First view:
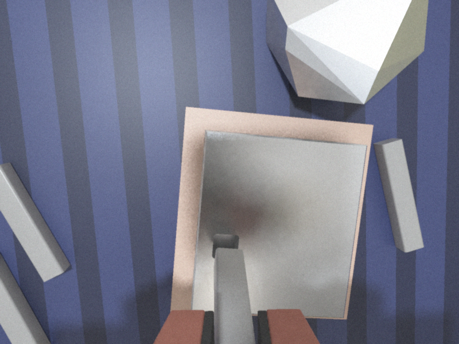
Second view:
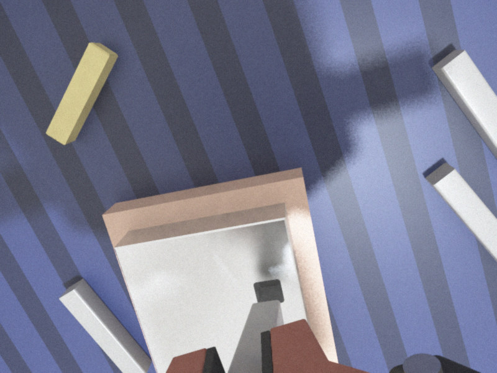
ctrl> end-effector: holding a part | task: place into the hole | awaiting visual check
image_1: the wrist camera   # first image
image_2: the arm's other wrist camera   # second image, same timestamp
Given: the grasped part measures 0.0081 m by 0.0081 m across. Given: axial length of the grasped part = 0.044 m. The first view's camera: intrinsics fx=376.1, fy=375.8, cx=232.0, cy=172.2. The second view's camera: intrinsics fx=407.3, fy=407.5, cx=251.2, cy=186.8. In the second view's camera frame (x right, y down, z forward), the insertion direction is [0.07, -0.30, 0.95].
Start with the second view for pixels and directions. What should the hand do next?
Swing the part's rear end 3° right and 16° away from the camera, pivoting on its tip. Then push it straight in.
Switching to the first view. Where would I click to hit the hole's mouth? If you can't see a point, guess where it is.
x=225, y=246
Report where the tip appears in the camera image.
x=228, y=259
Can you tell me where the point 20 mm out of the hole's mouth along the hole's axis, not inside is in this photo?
x=230, y=270
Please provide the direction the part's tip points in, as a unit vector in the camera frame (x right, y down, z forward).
[-0.05, -0.40, 0.91]
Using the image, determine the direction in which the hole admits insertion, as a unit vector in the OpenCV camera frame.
[-0.09, -0.13, 0.99]
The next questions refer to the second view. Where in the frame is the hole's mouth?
x=268, y=292
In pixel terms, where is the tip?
x=267, y=315
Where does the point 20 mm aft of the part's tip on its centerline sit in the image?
x=261, y=345
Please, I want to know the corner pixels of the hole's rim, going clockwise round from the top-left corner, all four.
x=252, y=282, x=279, y=278, x=285, y=302, x=258, y=306
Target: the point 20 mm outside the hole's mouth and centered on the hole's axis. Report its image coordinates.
x=266, y=334
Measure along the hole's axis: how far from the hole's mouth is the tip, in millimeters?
11.8 mm
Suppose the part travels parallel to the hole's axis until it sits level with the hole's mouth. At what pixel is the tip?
x=268, y=292
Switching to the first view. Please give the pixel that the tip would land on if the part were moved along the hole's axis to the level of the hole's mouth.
x=225, y=246
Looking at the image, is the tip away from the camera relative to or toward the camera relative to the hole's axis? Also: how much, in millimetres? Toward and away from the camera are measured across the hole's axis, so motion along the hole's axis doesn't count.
0.0 mm
